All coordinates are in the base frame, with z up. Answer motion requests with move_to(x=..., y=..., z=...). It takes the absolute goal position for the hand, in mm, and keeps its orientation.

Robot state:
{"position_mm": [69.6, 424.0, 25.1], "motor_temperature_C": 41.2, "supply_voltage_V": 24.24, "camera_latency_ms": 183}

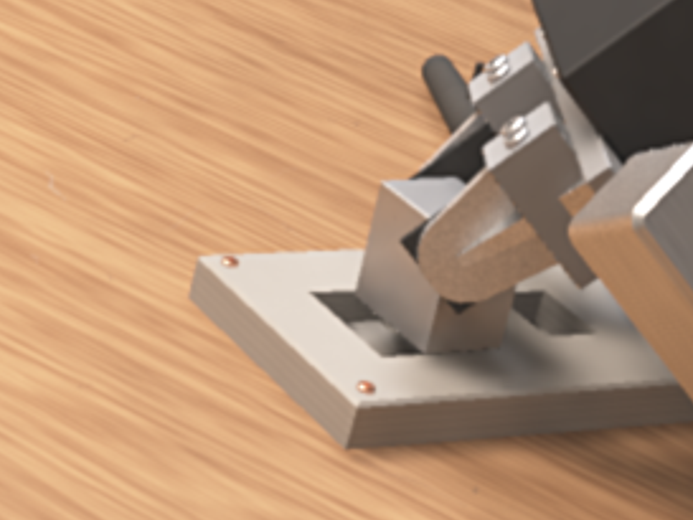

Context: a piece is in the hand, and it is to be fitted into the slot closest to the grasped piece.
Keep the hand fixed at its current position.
move_to(x=69.6, y=424.0, z=25.1)
